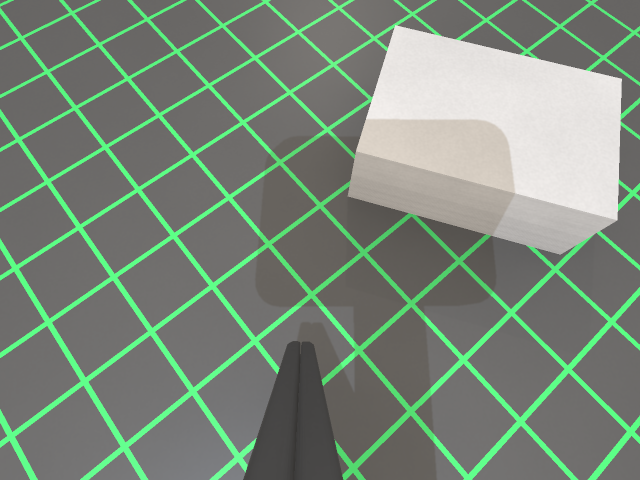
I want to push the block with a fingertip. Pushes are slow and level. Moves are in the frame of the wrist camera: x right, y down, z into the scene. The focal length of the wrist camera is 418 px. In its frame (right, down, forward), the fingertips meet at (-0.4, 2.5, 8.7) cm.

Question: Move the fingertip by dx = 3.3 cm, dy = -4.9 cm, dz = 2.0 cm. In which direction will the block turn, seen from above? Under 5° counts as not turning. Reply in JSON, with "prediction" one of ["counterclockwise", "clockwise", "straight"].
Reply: {"prediction": "clockwise"}
